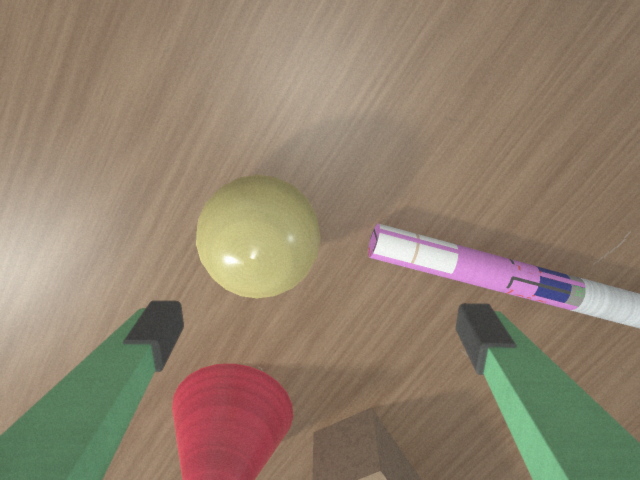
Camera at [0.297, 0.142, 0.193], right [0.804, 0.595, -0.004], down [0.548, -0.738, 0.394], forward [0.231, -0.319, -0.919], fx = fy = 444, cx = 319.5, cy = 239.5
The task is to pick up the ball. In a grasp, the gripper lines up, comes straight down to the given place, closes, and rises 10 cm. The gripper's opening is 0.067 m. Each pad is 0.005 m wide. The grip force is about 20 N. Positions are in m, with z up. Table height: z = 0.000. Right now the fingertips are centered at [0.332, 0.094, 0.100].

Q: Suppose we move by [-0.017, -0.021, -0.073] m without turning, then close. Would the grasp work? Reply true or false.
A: true
